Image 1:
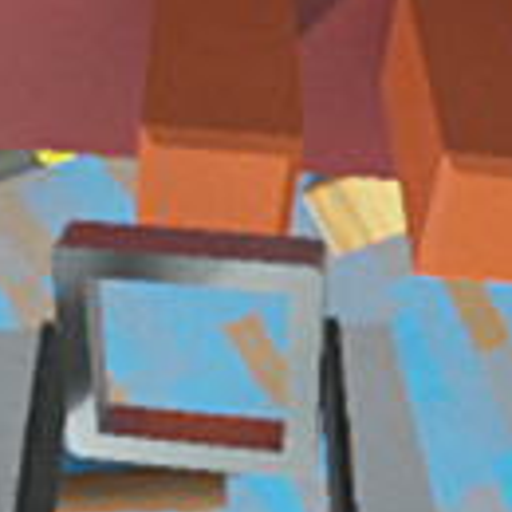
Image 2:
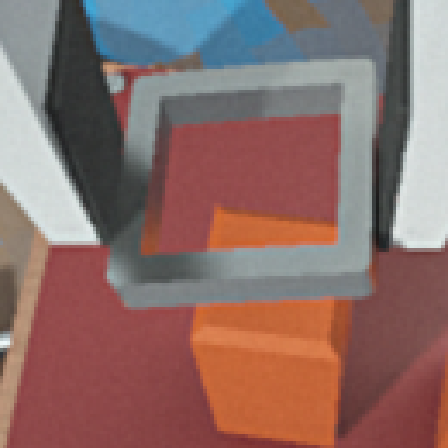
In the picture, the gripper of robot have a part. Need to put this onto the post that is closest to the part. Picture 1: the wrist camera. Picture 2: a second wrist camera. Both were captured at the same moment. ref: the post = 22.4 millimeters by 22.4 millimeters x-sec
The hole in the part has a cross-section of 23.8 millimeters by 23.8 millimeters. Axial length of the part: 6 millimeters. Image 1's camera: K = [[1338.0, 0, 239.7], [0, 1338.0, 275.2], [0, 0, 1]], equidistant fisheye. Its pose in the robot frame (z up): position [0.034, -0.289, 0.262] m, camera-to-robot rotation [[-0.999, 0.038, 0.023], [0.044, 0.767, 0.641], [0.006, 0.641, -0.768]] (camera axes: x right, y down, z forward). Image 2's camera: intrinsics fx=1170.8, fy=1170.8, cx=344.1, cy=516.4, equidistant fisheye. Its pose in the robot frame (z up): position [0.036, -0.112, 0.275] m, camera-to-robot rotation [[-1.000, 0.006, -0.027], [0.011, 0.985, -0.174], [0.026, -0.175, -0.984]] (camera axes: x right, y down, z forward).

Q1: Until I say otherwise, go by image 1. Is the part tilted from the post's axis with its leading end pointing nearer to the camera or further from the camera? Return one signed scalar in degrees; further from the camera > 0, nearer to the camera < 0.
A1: 6
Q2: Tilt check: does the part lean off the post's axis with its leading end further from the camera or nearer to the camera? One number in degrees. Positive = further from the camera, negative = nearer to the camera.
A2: 6
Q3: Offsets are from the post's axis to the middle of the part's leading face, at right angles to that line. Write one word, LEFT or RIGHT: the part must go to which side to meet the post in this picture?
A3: RIGHT
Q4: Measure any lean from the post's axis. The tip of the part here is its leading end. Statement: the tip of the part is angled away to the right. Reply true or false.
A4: true
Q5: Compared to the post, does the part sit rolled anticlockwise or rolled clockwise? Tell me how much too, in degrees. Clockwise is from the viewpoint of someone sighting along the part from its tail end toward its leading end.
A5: 7 degrees anticlockwise
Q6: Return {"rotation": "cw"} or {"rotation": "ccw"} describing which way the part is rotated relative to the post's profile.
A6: {"rotation": "ccw"}
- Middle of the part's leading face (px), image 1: [196, 337]
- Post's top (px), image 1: [214, 205]
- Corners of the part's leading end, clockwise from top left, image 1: [63, 217], [328, 237], [320, 446], [82, 423]
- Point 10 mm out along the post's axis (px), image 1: [214, 250]
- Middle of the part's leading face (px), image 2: [254, 193]
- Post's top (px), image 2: [275, 276]
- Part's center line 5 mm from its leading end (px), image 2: [245, 172]
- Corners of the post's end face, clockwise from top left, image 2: [225, 213], [345, 228], [328, 342], [204, 325]
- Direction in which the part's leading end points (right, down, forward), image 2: [0.13, 0.29, 0.95]
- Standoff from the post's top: 27.4 mm
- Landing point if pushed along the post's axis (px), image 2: [262, 273]
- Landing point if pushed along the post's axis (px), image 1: [200, 203]
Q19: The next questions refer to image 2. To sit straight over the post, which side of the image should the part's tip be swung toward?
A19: Left
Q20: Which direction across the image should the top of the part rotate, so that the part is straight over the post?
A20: Right
